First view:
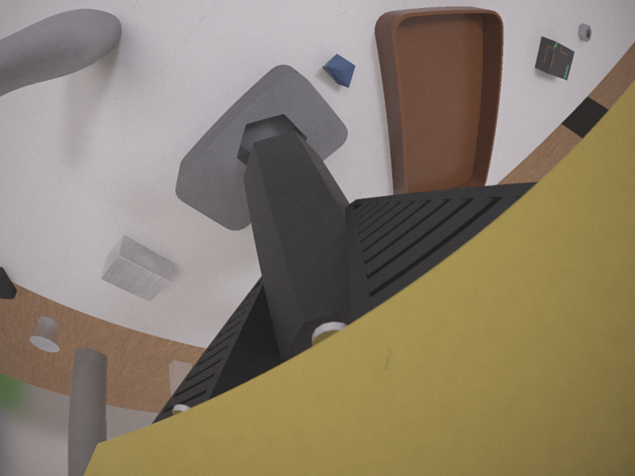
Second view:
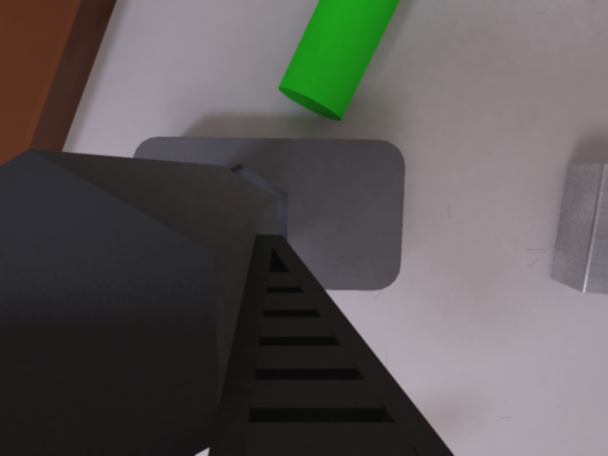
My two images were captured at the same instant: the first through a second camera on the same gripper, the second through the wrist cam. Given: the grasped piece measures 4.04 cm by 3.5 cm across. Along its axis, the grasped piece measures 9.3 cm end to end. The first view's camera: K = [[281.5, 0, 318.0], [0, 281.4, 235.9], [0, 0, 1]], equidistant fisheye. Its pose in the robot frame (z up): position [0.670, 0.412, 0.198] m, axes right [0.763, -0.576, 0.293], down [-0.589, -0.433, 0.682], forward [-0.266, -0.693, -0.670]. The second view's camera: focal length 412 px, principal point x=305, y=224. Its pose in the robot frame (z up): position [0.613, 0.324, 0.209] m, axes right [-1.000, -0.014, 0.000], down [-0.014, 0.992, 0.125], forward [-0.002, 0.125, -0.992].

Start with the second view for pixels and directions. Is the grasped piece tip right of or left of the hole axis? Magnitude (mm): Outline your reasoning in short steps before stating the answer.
Tip at x=223, y=228, hole at x=239, y=219
Gap along the axis ≈ 24.2 mm
Pushed straight in, it lands at x=236, y=219
Its miss has a component of 3.2 px left
Scale that way ≈ 2.6 px/mm
Offset = 3.2 / 2.6 = 1.2 mm
Final answer: left, 1.2 mm
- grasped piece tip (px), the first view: x=281, y=166
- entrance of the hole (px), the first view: x=271, y=147
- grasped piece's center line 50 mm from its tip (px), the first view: x=307, y=232
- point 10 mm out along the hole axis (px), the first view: x=274, y=155
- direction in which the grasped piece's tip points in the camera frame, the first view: [-0.29, -0.68, 0.67]
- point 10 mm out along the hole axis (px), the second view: x=234, y=222
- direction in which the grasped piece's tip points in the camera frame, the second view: [0.00, -0.13, 0.99]
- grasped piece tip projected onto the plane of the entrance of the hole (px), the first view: x=273, y=145
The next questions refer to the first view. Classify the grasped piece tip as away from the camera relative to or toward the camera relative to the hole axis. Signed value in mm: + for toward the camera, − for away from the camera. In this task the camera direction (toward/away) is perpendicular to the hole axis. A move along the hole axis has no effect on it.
0.4
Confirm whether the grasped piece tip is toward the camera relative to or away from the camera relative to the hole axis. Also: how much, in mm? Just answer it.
toward, 0.4 mm
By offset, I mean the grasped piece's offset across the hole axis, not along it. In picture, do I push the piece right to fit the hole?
No
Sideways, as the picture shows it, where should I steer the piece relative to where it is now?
Further left
